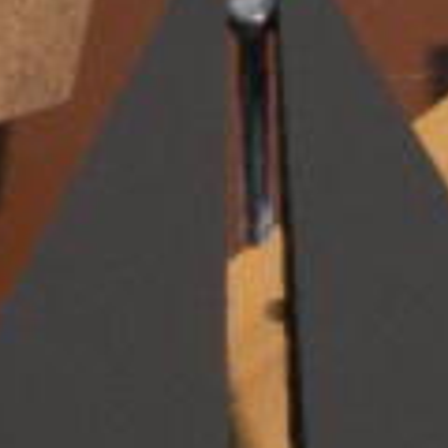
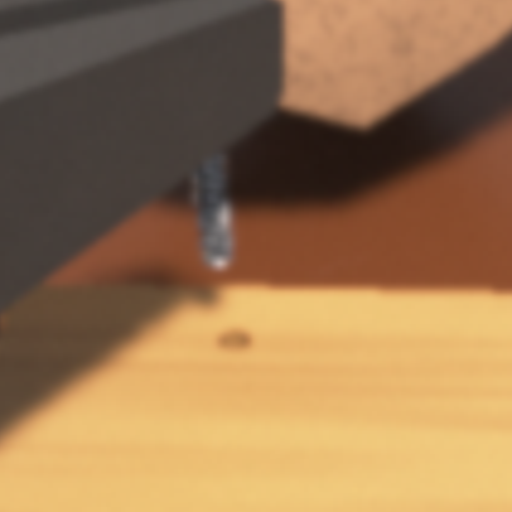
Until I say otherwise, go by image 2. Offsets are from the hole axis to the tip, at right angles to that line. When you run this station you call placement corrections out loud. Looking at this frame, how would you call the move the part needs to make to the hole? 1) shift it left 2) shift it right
2
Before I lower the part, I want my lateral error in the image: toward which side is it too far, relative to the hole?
The left.
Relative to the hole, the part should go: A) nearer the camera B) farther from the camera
A
